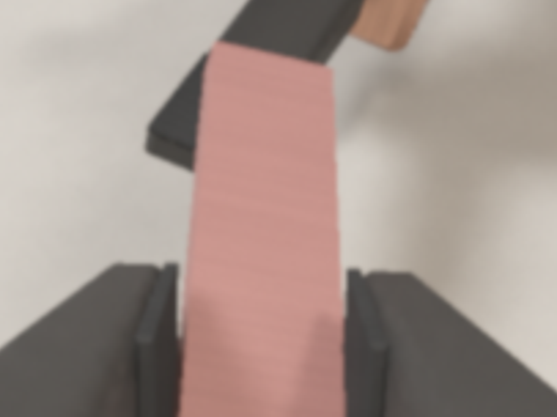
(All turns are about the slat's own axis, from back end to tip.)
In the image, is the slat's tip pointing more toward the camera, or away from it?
Away

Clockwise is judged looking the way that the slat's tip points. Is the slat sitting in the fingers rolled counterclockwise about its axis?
No

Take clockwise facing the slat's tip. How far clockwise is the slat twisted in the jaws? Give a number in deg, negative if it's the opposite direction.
-13
